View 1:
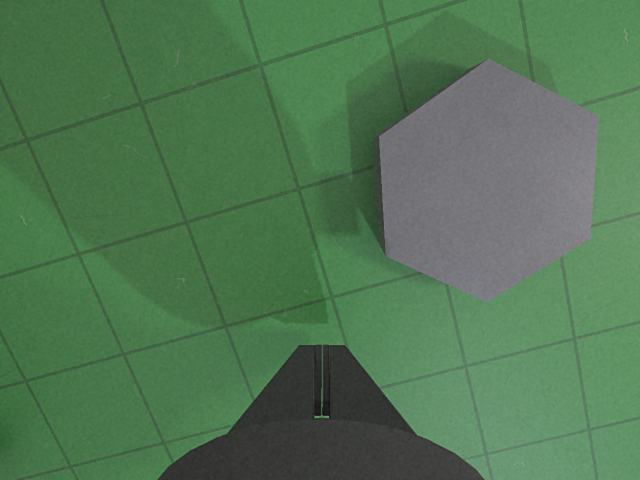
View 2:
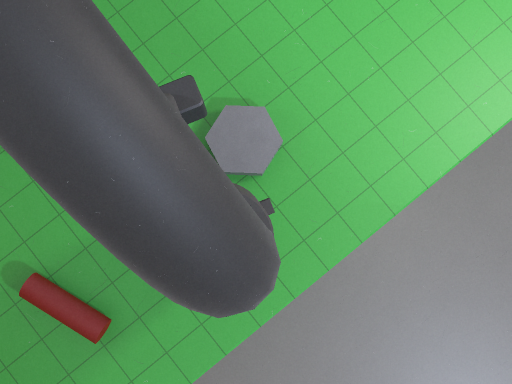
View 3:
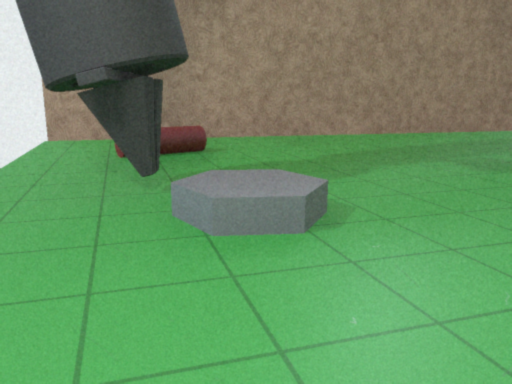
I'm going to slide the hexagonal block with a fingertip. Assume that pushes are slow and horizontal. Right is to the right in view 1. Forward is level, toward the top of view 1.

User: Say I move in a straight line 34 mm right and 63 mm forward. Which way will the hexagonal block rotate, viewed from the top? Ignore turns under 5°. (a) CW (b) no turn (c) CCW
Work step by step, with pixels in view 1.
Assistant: The push goes from (322, 351) to (424, 182).
In view 1, it goes mostly up.
The center of mass is at (478, 186).
The push's line passes left of the center of mass.
Pushing up, left of the center of mass, turns it clockwise.
Answer: a
